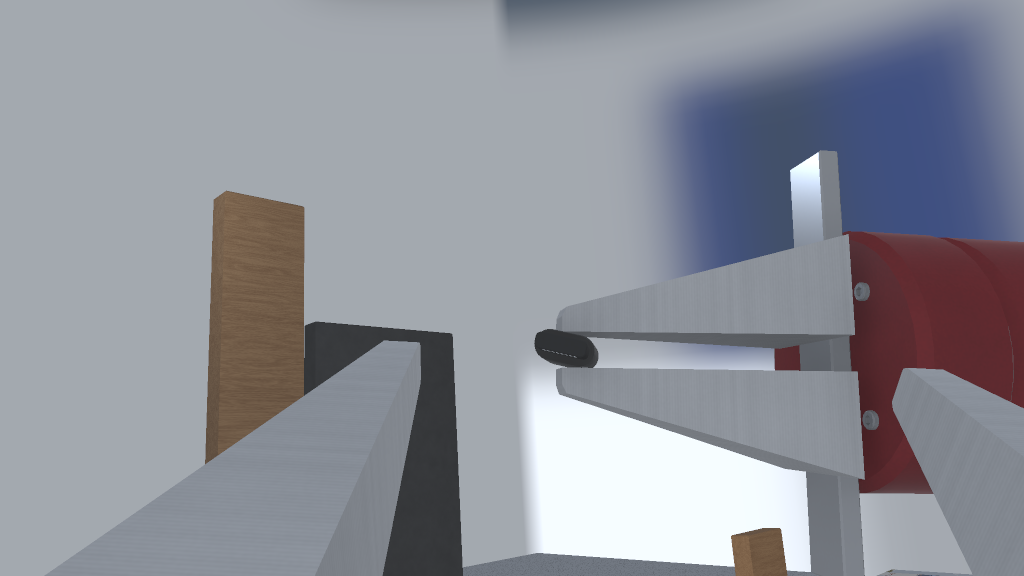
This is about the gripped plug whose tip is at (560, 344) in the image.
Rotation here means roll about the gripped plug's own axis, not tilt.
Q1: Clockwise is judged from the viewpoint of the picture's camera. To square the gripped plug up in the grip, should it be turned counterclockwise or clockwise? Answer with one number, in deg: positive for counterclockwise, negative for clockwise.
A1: 12.5
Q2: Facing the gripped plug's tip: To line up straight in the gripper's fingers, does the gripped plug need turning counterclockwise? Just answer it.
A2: Yes
